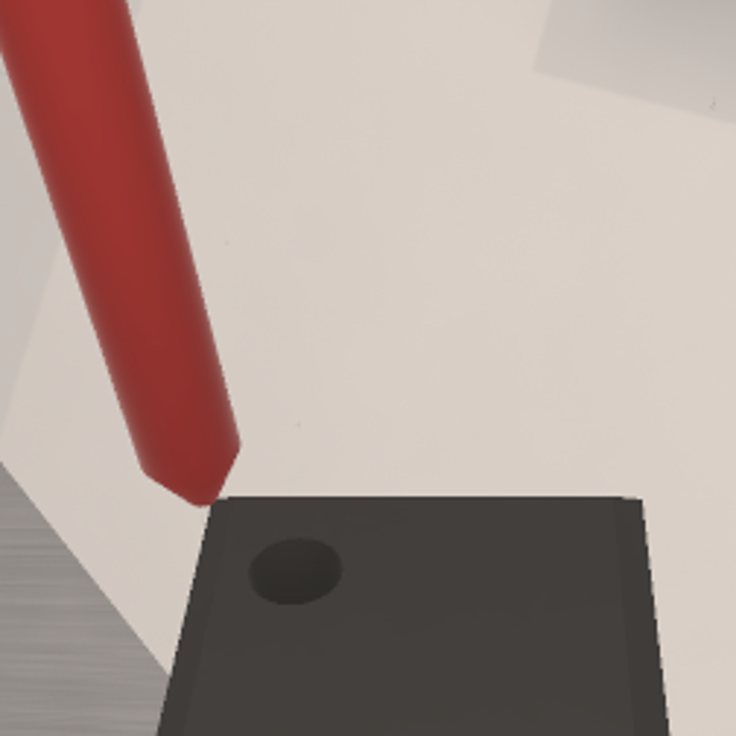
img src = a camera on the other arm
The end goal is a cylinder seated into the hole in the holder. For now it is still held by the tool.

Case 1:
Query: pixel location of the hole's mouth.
(295, 570)

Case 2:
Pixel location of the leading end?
(203, 497)

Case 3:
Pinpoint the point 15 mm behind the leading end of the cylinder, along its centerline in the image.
(128, 244)

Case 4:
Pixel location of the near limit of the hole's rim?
(302, 603)

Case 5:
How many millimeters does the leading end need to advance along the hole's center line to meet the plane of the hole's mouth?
8.8 mm

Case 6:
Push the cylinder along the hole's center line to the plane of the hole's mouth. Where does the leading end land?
(228, 611)

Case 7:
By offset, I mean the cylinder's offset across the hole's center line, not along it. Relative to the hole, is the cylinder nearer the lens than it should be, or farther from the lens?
Nearer

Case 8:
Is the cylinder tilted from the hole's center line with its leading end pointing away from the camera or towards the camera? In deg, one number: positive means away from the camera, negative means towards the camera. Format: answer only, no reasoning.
-1

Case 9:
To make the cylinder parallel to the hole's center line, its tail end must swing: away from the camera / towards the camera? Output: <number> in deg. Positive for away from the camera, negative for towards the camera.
-1

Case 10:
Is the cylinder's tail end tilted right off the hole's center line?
No

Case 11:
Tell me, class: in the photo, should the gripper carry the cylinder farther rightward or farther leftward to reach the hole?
It should carry it farther rightward.

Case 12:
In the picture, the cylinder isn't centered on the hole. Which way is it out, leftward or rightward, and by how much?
Leftward, 4.4 mm
